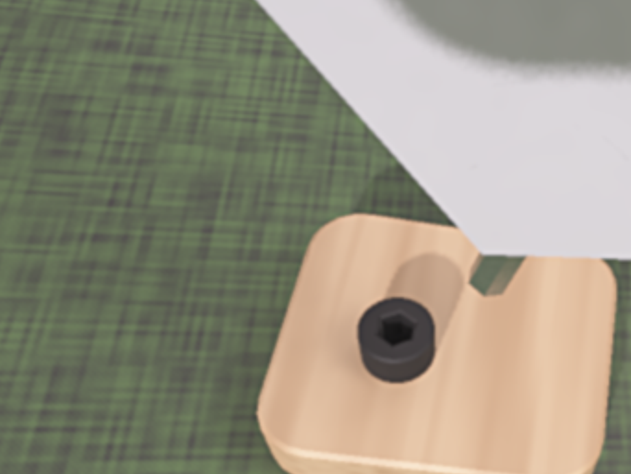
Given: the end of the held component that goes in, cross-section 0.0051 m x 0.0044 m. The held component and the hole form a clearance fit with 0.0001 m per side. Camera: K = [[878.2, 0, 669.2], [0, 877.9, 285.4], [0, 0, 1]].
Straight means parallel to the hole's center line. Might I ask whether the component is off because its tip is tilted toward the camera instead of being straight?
Yes
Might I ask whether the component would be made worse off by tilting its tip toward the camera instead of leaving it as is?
Yes
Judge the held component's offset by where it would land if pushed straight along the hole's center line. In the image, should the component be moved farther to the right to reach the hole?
No
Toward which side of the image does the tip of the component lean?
Left
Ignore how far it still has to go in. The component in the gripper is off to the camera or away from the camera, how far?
To the camera, 5.4 mm.
